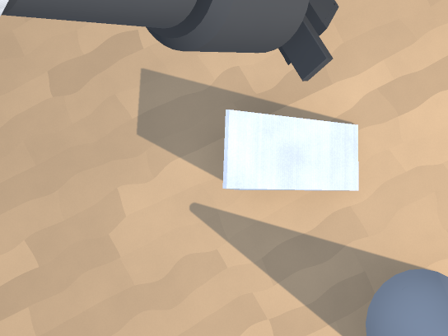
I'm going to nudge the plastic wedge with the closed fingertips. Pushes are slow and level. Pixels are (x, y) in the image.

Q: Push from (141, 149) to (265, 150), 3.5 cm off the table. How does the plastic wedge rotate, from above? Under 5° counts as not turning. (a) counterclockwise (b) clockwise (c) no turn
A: c

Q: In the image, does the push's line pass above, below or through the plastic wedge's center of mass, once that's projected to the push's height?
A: Through it

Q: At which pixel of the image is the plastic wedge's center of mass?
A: (280, 154)
